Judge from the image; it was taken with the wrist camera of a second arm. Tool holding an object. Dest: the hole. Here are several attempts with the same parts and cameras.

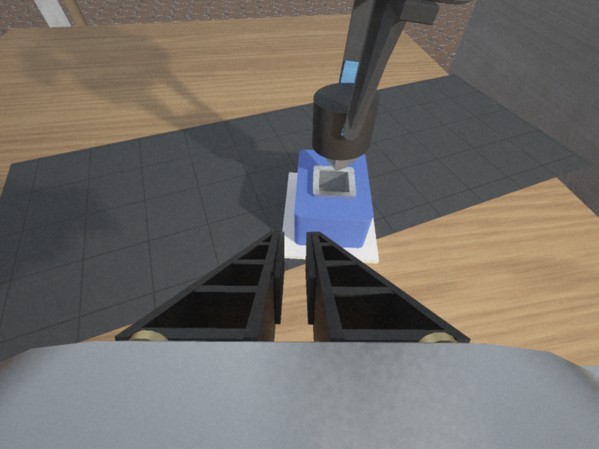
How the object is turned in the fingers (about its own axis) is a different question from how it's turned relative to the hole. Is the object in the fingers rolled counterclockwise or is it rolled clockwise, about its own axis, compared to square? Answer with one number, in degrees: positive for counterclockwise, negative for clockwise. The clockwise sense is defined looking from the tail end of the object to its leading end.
27
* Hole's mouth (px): [334, 180]

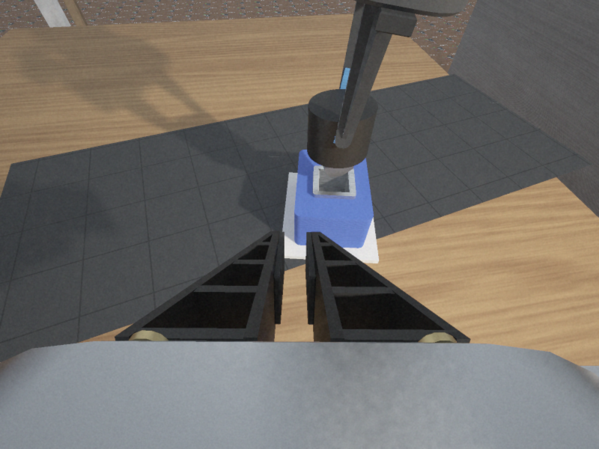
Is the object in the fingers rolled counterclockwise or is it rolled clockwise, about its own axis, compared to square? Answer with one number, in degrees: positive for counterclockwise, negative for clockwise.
15
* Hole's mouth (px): [334, 180]

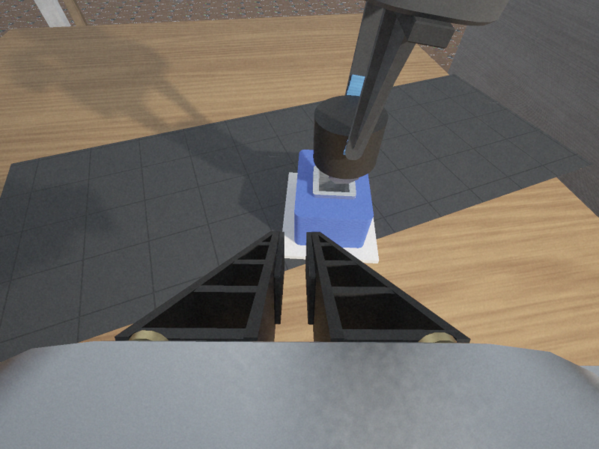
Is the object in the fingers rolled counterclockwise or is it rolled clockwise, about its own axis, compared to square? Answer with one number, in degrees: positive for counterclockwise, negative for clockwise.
0
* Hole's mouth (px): [334, 180]

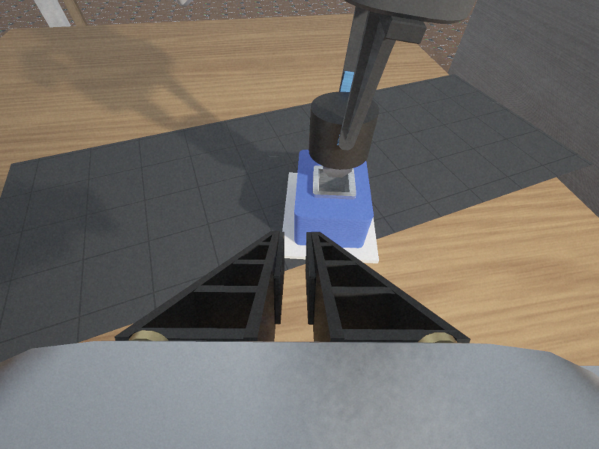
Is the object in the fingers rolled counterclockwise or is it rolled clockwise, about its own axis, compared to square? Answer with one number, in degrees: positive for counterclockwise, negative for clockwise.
0
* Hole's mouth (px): [334, 180]

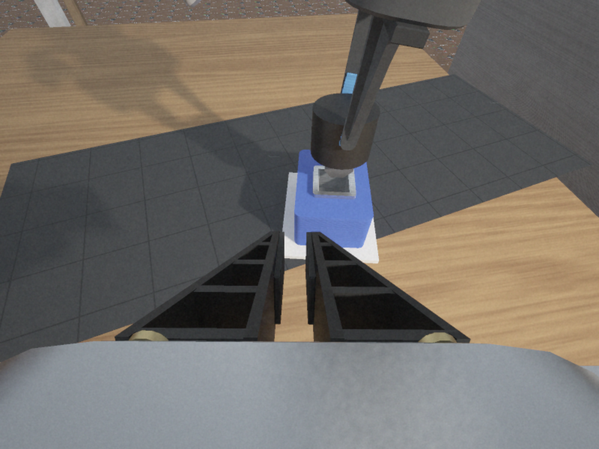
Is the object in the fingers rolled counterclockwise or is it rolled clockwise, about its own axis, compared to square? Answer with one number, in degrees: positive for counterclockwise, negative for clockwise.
0
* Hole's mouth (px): [334, 180]

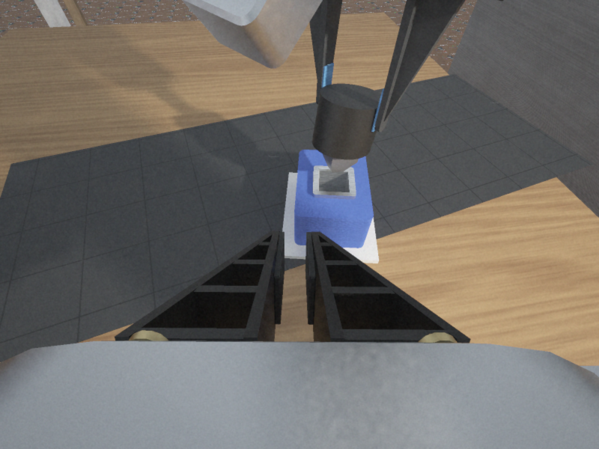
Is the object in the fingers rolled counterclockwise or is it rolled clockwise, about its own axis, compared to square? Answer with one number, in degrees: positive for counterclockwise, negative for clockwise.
-31
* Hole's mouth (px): [334, 180]

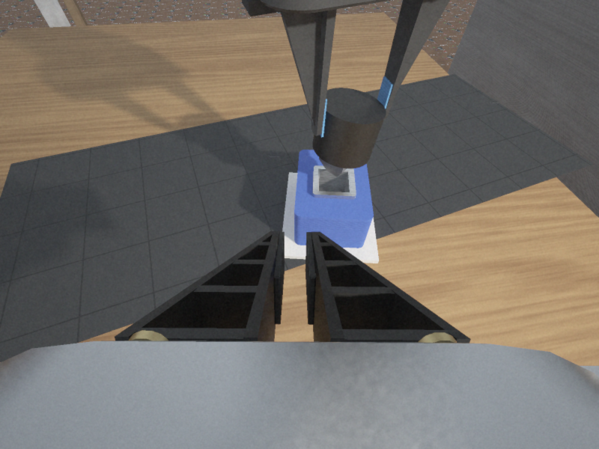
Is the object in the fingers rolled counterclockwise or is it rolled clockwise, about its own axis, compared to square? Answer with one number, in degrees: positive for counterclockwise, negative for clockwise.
29
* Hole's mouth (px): [334, 180]

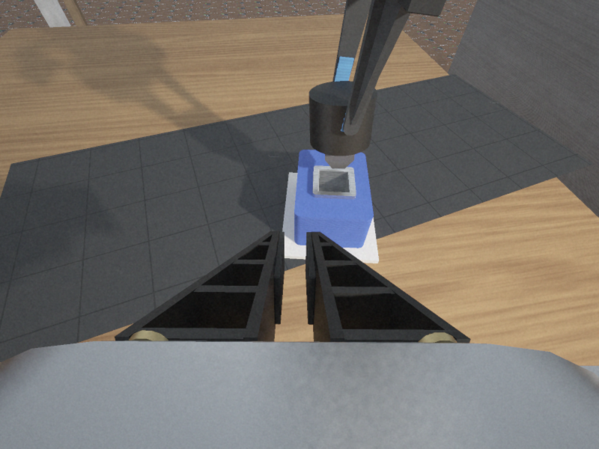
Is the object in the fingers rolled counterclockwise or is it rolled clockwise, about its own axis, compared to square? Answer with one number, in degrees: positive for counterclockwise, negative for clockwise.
-9
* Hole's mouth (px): [334, 180]
